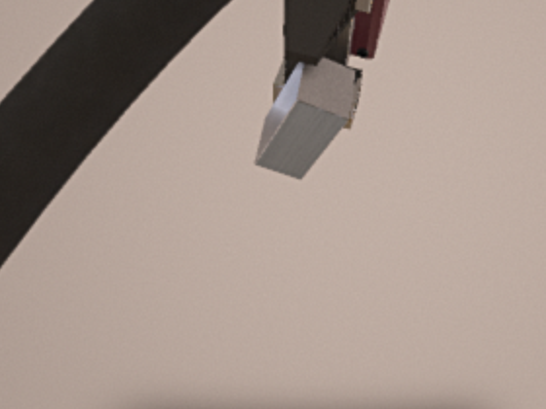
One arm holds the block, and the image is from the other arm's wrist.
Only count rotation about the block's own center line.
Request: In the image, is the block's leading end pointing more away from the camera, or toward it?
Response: Toward
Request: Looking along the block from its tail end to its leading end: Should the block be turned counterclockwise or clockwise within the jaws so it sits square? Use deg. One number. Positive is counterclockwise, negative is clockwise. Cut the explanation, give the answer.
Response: -20
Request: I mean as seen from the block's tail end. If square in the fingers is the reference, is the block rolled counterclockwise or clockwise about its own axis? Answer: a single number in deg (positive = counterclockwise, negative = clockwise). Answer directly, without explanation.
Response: 20
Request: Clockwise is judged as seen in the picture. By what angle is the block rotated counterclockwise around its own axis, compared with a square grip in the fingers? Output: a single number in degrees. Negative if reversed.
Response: -20
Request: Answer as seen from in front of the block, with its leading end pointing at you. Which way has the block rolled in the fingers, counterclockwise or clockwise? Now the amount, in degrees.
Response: 20° clockwise
